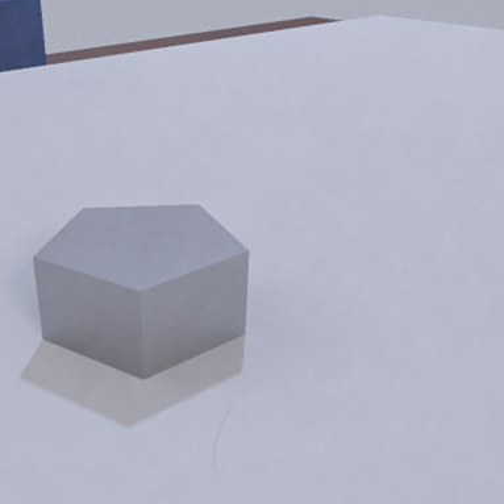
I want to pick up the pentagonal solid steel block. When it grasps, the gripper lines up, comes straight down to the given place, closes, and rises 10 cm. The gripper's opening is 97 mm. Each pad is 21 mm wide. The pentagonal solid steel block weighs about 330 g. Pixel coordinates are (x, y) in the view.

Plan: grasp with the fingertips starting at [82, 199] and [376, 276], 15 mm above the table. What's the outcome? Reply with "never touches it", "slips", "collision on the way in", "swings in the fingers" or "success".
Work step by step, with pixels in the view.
Way in: clear.
The fingers overlap it by 9 mm from their tips.
They meet a corner or a slope.
That's too steep for friction to hold.
Answer: slips
